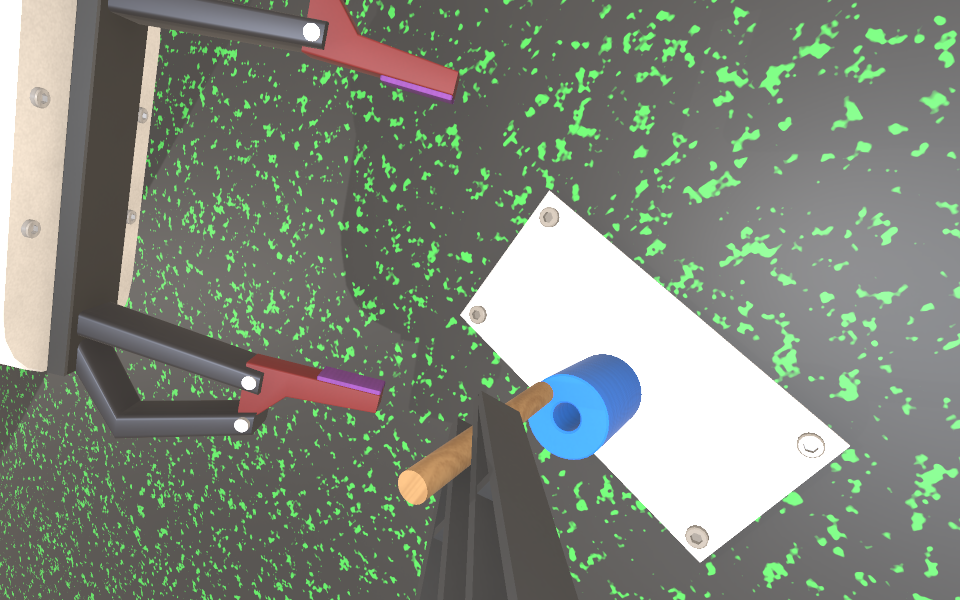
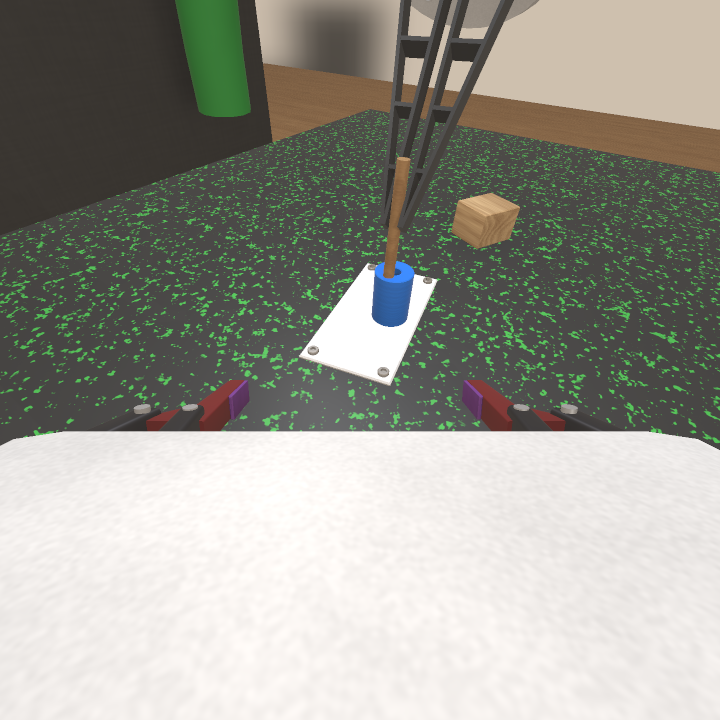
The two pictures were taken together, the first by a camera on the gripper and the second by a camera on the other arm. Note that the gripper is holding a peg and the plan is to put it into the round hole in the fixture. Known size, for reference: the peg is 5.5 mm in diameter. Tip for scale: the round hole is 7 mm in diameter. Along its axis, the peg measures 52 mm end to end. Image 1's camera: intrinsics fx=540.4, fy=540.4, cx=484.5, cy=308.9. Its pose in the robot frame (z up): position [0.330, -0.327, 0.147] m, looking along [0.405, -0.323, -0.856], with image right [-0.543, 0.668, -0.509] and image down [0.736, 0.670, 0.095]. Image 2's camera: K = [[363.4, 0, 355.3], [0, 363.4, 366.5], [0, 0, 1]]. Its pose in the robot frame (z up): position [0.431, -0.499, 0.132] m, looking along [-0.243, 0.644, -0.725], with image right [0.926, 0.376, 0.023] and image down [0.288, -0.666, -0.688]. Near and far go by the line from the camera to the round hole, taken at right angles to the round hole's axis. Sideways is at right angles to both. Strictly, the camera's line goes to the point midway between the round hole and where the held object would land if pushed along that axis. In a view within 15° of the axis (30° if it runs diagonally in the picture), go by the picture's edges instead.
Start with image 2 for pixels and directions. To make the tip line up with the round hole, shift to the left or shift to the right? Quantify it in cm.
0.28 cm right
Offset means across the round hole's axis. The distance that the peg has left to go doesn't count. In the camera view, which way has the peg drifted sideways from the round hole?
To the left
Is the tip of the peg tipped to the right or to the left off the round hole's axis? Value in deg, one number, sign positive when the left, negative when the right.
1
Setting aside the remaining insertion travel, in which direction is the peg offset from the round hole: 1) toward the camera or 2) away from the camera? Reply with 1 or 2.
1
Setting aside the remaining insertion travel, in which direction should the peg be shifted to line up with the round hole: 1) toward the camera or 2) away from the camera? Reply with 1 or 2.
2
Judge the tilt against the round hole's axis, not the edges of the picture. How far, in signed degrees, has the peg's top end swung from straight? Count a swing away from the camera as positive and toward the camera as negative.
+3°
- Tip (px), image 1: [542, 392]
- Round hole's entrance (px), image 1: [565, 417]
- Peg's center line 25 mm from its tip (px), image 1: [494, 427]
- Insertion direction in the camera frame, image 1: [0.51, -0.09, 0.86]
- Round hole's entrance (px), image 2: [394, 271]
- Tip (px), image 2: [388, 275]
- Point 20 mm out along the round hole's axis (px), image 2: [398, 234]
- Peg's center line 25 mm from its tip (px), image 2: [394, 226]
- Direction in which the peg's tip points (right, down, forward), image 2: [-0.06, 0.72, 0.69]
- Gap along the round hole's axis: 0.14 cm
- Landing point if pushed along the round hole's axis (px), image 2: [388, 278]
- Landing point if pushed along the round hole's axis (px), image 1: [545, 391]
